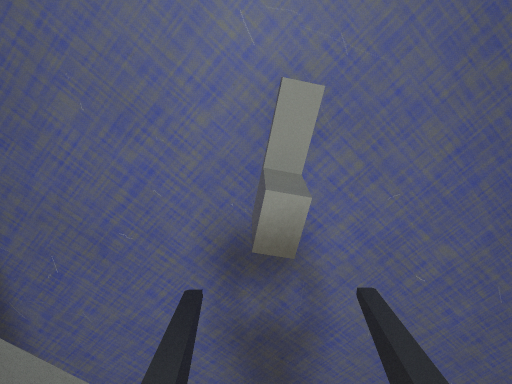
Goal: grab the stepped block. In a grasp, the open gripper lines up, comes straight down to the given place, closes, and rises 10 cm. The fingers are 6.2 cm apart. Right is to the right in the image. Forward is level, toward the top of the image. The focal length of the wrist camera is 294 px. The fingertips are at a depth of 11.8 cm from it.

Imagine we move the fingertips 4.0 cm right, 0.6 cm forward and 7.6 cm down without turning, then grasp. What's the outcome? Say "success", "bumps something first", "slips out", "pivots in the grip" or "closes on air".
bumps something first

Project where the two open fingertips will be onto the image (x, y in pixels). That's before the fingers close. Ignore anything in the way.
(283, 200) and (381, 199)
